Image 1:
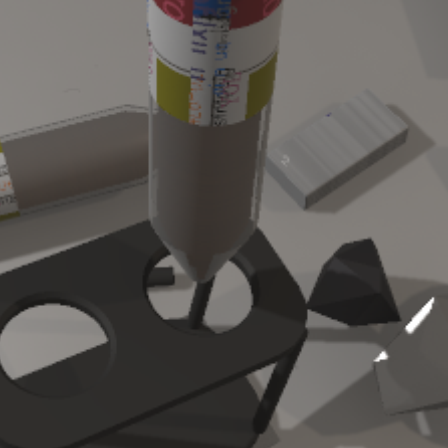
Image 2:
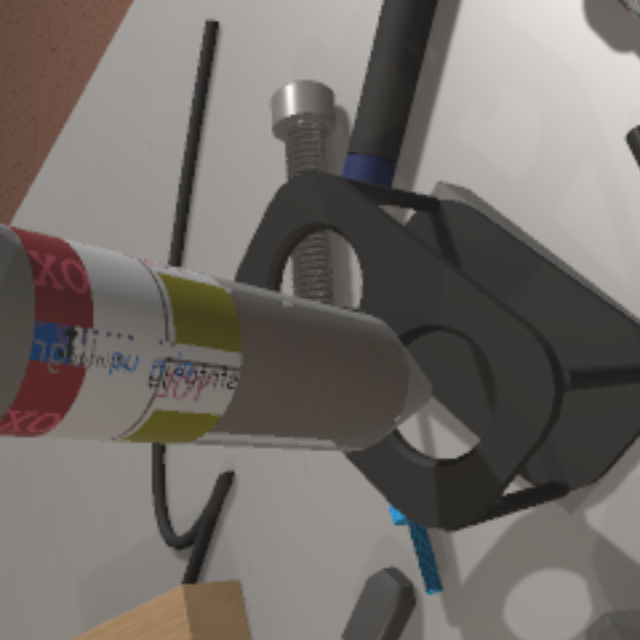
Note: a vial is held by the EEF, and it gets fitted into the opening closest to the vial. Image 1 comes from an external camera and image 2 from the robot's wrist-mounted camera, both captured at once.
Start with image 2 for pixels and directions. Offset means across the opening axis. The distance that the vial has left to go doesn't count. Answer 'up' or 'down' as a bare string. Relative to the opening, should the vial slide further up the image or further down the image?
down

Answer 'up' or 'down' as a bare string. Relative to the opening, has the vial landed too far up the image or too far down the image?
up

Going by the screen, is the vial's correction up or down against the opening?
The correction is down on the screen.

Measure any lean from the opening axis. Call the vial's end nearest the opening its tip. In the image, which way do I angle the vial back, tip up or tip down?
Tip up

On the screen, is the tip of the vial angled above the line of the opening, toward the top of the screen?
No
